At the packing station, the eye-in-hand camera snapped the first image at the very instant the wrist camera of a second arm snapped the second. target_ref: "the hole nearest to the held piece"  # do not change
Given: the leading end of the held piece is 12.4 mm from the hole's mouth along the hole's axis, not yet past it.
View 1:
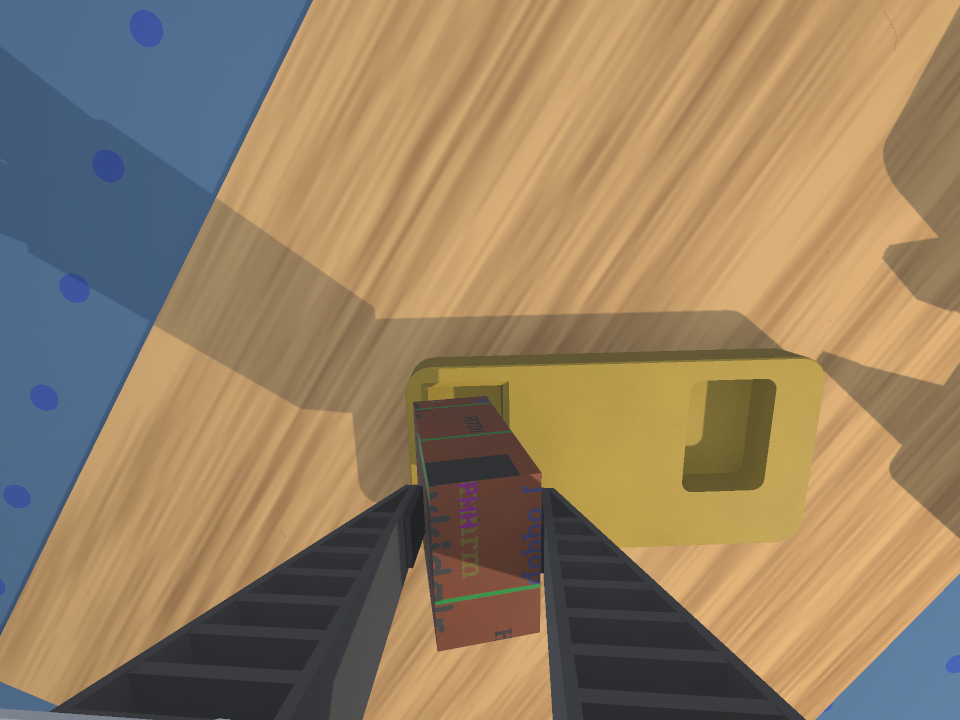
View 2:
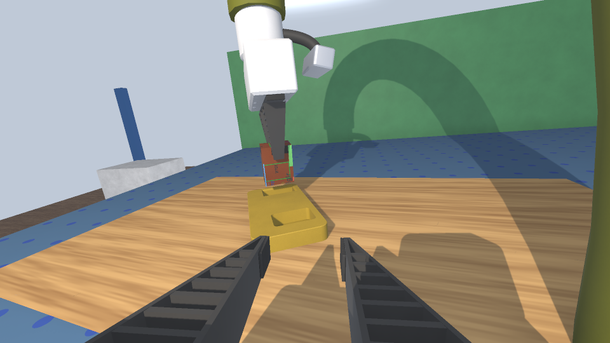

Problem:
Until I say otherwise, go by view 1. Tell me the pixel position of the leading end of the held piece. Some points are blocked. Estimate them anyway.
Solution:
[452, 456]
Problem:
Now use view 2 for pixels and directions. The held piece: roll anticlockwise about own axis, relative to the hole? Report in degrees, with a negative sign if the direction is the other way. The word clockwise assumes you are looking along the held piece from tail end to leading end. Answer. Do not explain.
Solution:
0
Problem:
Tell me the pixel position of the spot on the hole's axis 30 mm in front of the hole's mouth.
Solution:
[276, 169]
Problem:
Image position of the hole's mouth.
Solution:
[279, 190]
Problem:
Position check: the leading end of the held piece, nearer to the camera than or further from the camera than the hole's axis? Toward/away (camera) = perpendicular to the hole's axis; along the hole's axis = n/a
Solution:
Further
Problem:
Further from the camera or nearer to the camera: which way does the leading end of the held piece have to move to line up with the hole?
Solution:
Nearer
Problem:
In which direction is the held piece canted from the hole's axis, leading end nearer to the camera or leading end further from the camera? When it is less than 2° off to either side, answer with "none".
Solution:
Further
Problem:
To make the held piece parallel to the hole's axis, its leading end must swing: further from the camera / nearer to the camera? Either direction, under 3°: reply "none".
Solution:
Nearer
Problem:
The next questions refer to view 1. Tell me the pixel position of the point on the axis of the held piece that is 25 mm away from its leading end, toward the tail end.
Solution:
[465, 496]
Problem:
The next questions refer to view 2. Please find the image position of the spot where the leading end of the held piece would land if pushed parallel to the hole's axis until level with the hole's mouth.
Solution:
[279, 189]
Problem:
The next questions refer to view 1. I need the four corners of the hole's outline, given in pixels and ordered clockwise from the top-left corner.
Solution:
[426, 388], [503, 386], [504, 498], [432, 500]
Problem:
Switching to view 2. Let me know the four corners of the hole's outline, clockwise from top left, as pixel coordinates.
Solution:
[263, 189], [291, 185], [295, 190], [264, 195]
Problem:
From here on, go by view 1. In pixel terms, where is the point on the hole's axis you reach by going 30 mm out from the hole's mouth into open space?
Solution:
[466, 489]
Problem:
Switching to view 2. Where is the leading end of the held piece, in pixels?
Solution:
[278, 180]
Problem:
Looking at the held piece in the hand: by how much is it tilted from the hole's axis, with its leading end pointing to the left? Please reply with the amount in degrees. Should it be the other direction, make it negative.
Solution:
1
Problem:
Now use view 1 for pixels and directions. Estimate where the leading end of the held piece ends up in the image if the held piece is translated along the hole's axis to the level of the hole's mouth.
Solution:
[453, 440]
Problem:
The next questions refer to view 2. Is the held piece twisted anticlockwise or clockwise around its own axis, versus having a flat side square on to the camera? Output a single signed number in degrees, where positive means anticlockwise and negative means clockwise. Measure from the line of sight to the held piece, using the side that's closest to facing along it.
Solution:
7
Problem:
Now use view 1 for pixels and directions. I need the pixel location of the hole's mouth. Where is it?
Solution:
[466, 445]
